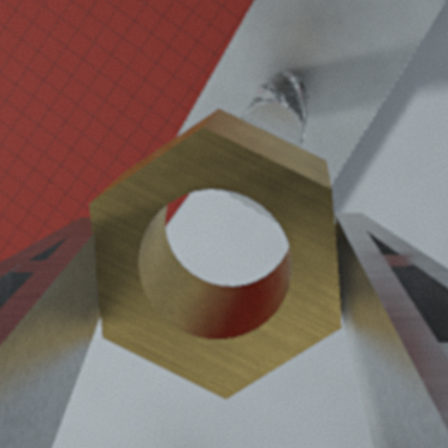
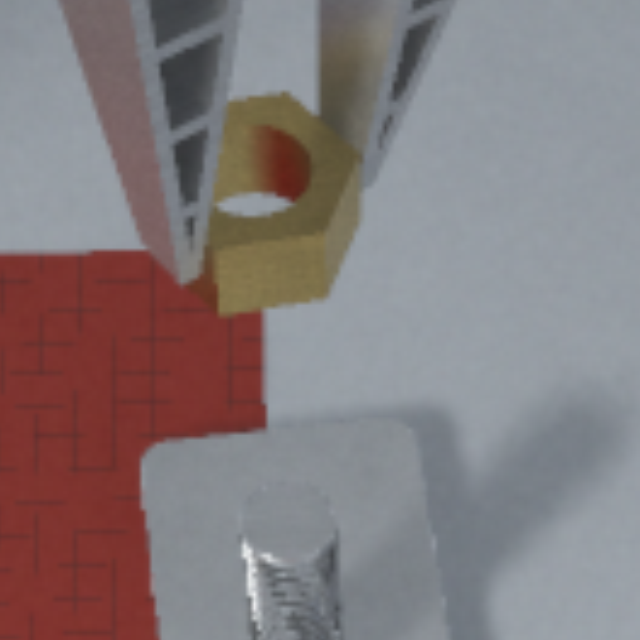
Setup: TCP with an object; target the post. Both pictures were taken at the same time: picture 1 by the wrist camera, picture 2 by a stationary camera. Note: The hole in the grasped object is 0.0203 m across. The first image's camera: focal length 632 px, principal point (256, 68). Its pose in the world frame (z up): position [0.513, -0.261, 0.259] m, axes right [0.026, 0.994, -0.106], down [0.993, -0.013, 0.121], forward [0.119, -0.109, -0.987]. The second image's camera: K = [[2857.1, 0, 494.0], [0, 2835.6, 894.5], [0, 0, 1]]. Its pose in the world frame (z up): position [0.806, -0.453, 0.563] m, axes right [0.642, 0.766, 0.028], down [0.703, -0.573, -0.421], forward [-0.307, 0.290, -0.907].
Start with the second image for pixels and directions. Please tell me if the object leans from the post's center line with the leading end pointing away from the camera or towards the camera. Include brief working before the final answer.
Leading end at (255, 238)
10 mm back along its center line: (253, 198)
If it were straight, that would be at (252, 200)
The difference has a component of 2.7 px away from the camera
At about 4.72 px/mm, that's 2.7 / 4.72 = 0.6 mm
Its tail end leans asin(0.6 / 10) = 3° that way, so its leading end points towards the camera
So: towards
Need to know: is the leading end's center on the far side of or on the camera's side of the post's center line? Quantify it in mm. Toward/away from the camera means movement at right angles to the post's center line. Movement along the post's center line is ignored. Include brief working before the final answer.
The second image: leading end at (255, 238), post at (287, 520)
The first image: leading end at (228, 223), post at (270, 134)
Let g be the gap along the axis, d the offset away from the second image's camera, and s the offset to the right in the second image
s ≈ -2.2 mm
In the second image it looks 48.8 mm out along the axis: 0.54 g + 0.84 d = 48.8
In the first image it looks 15.5 mm out along the axis: 0.24 g - 0.95 d + 0.22 s = 15.5
Solving: g = 83.7 mm, d = 4.3 mm
So: far side, 4.3 mm
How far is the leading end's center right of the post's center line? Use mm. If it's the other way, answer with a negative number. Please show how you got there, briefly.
Leading end at (255, 238), post at (287, 520)
Gap along the axis ≈ 84.0 mm
Pushed straight on, it lands at (275, 502)
Its miss has a component of 10.9 px left
Scale that way ≈ 5.05 px/mm
Offset = 10.9 / 5.05 = 2.2 mm
So: -2.2
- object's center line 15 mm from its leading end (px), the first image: (216, 259)
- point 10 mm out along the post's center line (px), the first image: (267, 142)
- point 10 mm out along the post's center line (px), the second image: (286, 493)
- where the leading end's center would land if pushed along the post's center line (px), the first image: (272, 118)
